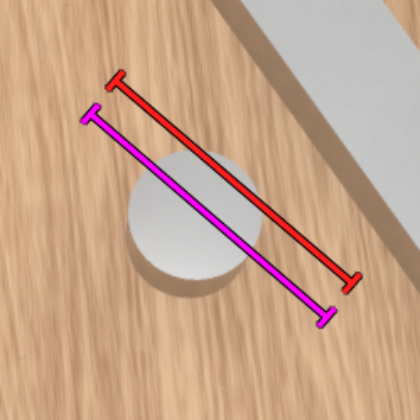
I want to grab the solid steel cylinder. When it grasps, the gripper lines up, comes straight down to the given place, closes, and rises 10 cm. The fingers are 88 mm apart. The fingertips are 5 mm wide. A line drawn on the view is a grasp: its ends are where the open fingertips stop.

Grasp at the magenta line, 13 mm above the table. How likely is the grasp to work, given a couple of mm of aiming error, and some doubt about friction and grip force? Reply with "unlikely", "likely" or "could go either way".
likely
